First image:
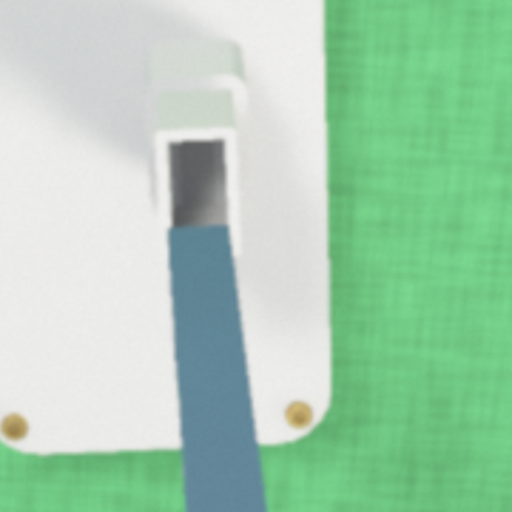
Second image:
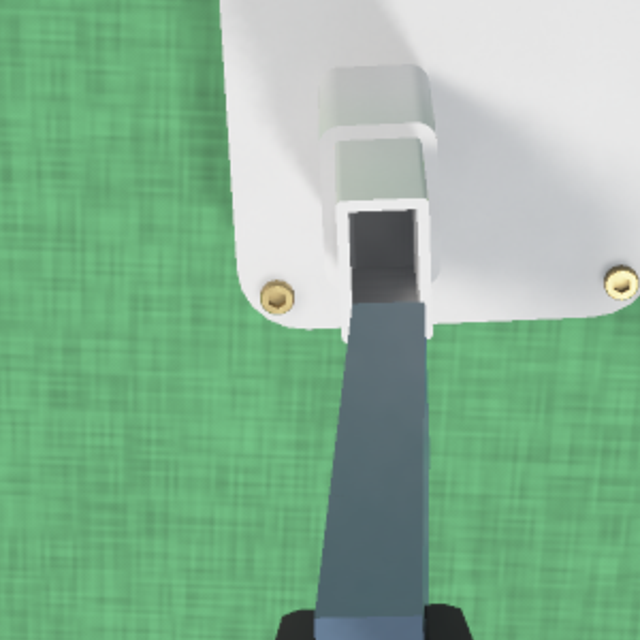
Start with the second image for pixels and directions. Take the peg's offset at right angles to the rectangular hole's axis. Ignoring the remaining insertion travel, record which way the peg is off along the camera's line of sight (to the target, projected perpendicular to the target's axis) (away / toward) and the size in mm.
Toward, 1 mm
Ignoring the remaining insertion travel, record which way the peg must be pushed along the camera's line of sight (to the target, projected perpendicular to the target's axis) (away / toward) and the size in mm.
Away, 1 mm
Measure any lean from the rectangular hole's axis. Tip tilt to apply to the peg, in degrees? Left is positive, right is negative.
+2.0°
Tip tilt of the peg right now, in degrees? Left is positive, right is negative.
-2.0°
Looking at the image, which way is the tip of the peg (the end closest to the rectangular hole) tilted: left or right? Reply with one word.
right
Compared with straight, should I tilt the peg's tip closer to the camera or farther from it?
Closer to the camera.
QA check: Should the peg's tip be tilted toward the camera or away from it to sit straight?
The tip should be tilted 9.7° toward the camera.
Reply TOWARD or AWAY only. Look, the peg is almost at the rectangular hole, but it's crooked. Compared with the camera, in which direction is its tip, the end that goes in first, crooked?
AWAY
